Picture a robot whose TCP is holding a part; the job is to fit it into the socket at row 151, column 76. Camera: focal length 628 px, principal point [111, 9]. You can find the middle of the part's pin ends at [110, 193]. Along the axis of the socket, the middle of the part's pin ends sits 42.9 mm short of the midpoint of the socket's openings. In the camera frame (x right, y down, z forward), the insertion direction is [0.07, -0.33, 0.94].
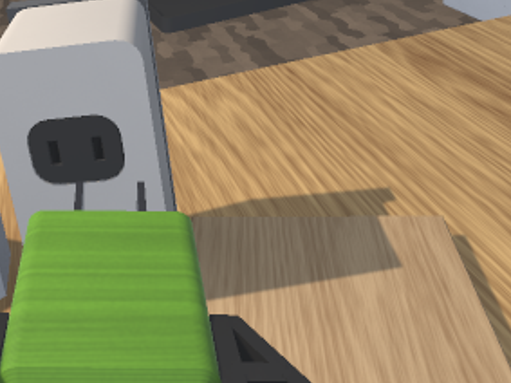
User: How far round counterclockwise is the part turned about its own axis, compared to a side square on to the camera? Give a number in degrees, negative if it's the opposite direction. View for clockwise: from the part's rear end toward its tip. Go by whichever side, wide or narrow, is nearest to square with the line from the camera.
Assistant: 0
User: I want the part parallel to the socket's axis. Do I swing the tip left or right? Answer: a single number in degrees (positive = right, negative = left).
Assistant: 4
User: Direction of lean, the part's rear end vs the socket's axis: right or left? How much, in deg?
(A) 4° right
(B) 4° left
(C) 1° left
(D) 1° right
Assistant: A
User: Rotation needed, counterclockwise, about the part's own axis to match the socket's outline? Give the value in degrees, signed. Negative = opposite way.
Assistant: 9
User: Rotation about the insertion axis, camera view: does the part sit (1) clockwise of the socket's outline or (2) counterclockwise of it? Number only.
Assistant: 1
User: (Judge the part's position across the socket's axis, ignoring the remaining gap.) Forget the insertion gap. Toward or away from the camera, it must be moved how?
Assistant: Away from the camera
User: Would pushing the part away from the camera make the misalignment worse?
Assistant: No
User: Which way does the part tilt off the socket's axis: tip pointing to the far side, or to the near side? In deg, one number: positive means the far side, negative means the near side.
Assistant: 1
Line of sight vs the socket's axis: 33°
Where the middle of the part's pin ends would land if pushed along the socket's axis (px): [121, 98]
